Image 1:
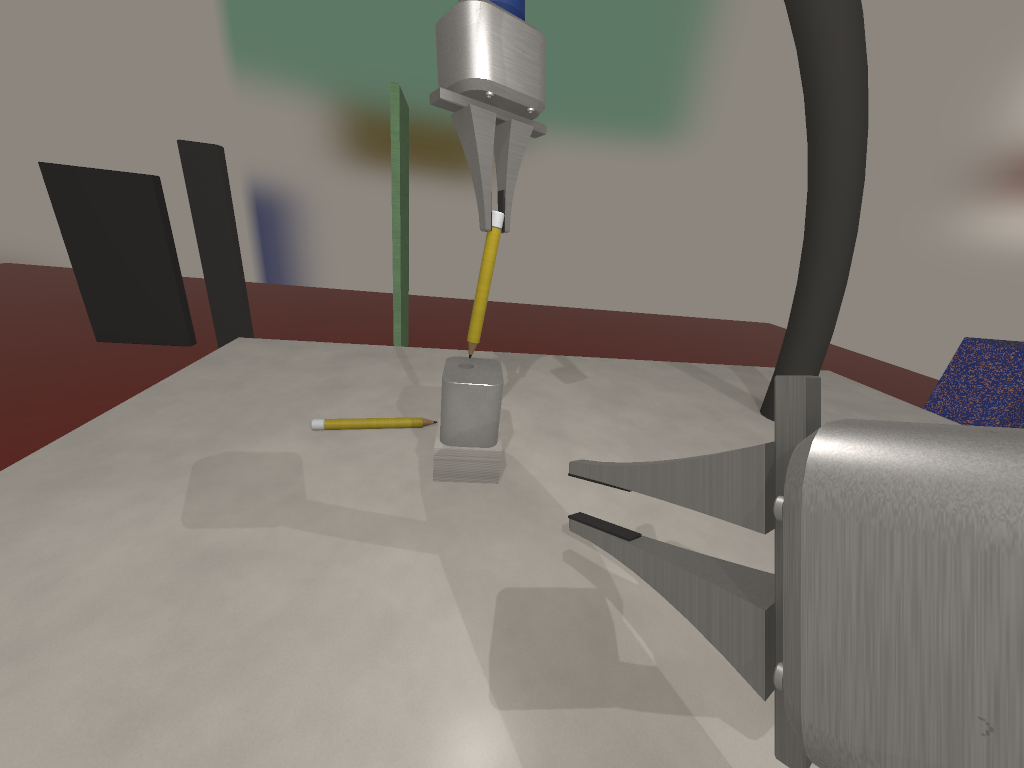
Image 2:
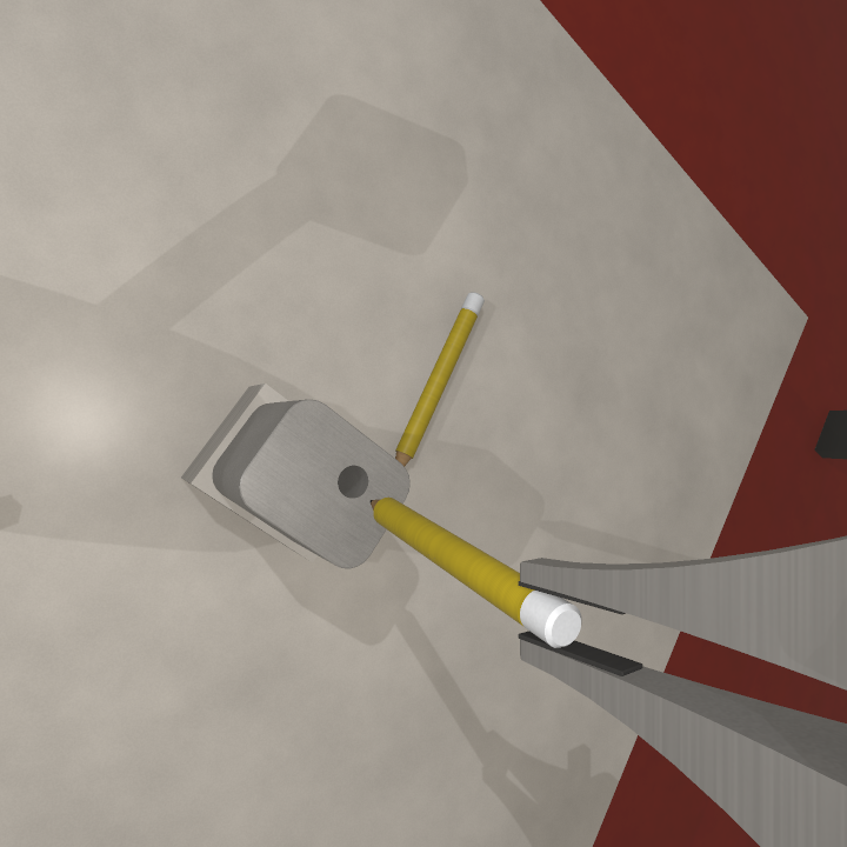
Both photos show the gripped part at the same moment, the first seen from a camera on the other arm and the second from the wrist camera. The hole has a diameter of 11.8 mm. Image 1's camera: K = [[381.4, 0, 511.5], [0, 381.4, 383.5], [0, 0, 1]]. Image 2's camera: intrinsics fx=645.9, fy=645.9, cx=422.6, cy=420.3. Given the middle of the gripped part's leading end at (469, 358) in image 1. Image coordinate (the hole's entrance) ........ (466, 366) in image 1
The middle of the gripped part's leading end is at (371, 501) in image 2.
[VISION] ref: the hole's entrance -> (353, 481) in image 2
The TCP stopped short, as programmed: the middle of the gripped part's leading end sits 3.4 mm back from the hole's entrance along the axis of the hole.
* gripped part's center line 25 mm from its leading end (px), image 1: (475, 327)
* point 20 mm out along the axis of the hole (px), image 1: (467, 341)
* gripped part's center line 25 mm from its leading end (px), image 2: (400, 520)
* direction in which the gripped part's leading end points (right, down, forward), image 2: [-0.45, -0.14, 0.88]
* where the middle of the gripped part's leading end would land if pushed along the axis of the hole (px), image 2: (367, 500)
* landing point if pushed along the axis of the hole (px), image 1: (469, 362)
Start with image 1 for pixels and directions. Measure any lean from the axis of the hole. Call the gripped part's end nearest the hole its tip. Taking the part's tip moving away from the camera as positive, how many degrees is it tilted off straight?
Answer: -3.9°
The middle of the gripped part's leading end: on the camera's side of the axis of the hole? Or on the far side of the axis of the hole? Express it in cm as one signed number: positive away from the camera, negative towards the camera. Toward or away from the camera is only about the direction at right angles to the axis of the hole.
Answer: 0.84
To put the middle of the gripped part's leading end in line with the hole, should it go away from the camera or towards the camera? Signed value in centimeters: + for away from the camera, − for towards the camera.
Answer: -0.84
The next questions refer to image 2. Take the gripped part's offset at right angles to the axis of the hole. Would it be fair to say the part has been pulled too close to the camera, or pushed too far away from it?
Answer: pushed
